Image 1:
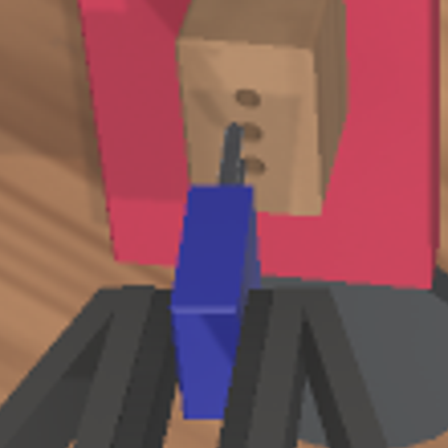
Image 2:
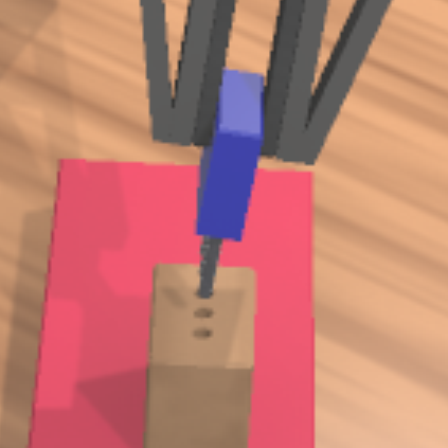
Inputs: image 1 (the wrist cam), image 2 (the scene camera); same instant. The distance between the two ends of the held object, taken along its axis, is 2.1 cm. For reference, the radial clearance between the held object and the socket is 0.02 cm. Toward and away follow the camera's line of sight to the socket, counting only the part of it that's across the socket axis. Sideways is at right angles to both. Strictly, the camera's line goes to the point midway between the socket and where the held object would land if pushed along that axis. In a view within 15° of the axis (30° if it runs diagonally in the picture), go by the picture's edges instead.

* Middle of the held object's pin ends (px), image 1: (237, 163)
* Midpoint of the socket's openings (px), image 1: (249, 133)
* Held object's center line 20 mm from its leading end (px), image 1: (210, 361)
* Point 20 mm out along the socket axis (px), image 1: (190, 320)
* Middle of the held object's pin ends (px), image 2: (205, 274)
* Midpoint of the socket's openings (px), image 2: (202, 312)
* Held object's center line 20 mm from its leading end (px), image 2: (239, 106)
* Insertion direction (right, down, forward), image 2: [-0.03, 0.80, 0.60]
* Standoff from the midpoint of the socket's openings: 4 mm
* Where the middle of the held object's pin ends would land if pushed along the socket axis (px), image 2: (203, 308)
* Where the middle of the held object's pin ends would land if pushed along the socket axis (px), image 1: (249, 127)
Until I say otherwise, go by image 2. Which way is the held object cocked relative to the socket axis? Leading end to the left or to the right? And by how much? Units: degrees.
Left, 7 deg
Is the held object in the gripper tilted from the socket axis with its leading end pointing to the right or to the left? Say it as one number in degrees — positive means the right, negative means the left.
-7
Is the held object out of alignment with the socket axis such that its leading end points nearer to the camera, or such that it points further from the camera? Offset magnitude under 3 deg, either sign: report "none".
none
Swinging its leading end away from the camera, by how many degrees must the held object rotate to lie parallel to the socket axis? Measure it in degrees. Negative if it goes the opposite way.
0
